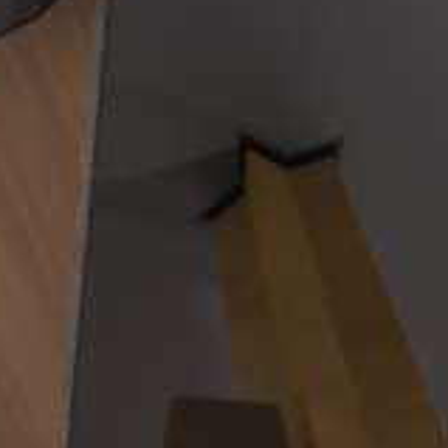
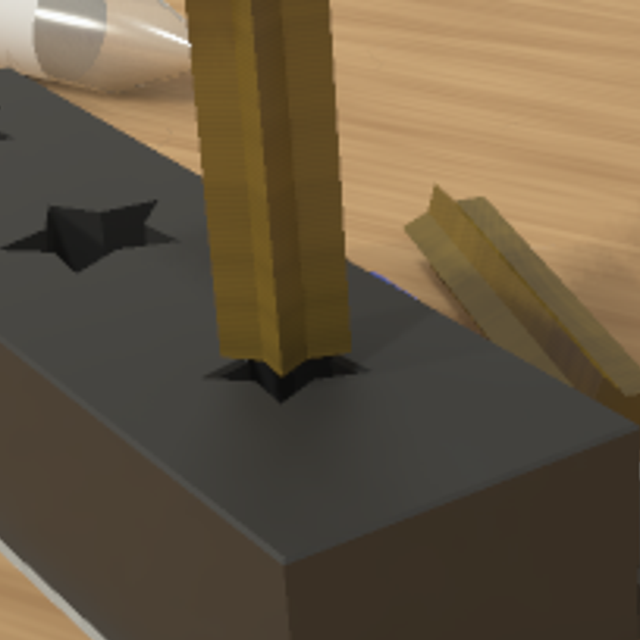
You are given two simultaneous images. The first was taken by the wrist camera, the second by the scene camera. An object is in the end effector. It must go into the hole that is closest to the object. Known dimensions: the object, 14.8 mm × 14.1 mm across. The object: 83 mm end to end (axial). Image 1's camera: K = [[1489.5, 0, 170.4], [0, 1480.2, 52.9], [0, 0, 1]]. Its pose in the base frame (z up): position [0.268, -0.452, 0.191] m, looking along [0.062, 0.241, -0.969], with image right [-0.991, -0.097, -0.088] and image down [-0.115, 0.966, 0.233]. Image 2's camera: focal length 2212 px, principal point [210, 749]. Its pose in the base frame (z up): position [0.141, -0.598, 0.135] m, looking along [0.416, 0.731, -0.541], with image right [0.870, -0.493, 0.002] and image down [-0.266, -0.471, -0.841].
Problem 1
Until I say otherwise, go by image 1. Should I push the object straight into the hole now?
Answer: Yes. It's lined up and straight, so guide it straight in.
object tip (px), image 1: [282, 208]
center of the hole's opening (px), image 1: [281, 202]
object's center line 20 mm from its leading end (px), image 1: [302, 280]
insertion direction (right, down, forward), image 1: [-0.02, -0.24, 0.97]
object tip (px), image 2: [287, 345]
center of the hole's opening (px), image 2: [288, 362]
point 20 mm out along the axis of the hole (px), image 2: [274, 195]
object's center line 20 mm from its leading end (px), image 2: [274, 176]
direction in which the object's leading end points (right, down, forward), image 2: [0.09, 0.81, 0.58]
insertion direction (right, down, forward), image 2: [0.10, 0.81, 0.58]
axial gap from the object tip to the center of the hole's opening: 2 mm
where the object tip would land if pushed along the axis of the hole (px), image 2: [289, 362]
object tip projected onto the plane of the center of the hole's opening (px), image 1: [281, 201]
